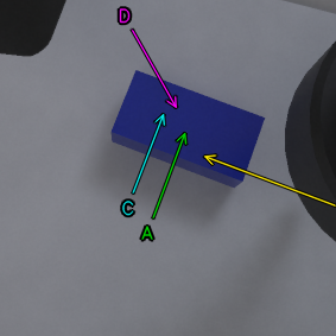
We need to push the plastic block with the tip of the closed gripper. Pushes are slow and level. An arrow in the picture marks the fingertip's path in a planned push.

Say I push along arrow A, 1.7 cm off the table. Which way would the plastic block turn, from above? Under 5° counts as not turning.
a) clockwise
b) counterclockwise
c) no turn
c
